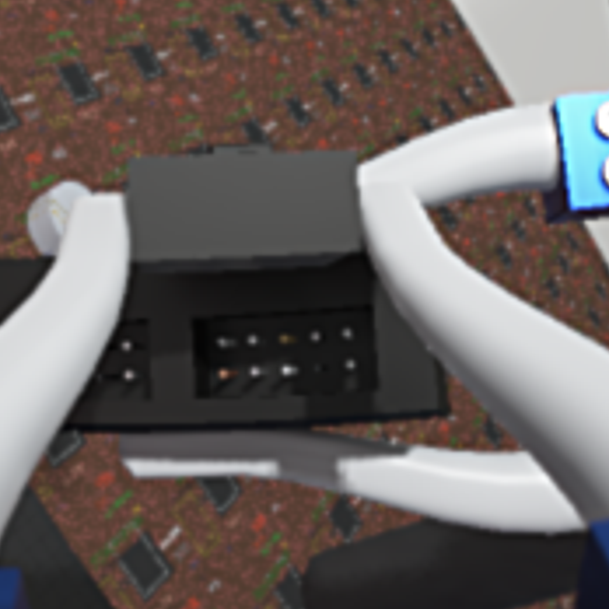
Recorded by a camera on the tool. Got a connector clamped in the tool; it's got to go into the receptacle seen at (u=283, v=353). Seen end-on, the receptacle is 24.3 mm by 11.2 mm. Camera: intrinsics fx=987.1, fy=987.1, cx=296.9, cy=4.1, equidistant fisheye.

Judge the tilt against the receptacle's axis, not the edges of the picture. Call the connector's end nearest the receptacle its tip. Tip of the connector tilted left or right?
Left
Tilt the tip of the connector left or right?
Right
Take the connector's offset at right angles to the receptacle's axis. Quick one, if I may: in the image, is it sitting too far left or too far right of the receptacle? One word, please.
left
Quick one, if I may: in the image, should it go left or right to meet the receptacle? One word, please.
right
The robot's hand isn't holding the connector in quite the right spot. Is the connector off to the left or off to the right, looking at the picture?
It's off to the left.
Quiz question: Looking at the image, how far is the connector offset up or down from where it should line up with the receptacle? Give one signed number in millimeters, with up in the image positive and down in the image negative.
+16 mm
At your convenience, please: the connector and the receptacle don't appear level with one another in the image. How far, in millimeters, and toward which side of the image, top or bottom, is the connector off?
Toward the top, 16 mm
